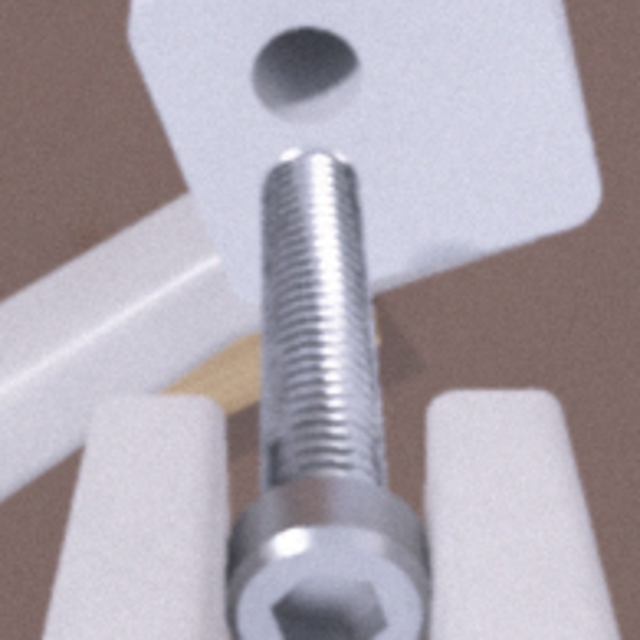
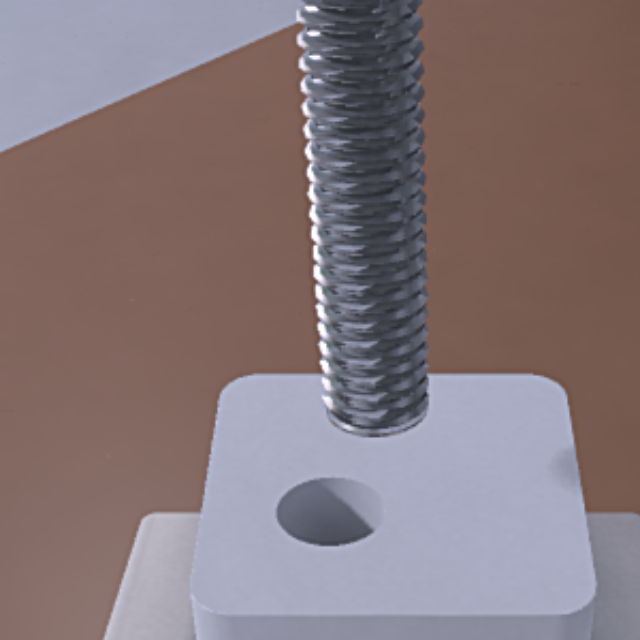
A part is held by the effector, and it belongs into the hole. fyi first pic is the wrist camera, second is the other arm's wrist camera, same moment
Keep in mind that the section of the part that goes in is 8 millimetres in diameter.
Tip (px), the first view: (310, 189)
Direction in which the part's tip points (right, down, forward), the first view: [0.01, -0.59, 0.81]
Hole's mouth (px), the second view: (330, 510)
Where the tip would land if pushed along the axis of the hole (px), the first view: (309, 119)
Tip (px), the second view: (377, 410)
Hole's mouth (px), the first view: (306, 76)
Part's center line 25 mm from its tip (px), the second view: (362, 82)
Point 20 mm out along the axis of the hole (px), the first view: (309, 213)
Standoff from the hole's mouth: 10 mm
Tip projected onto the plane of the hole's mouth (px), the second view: (378, 518)
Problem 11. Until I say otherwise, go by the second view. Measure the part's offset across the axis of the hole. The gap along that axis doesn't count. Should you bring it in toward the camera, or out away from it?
Out away from it
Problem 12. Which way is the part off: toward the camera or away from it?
Toward the camera, 1 mm.
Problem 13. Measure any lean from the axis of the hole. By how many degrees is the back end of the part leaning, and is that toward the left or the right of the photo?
2°, toward the left.
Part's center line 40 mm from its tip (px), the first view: (325, 514)
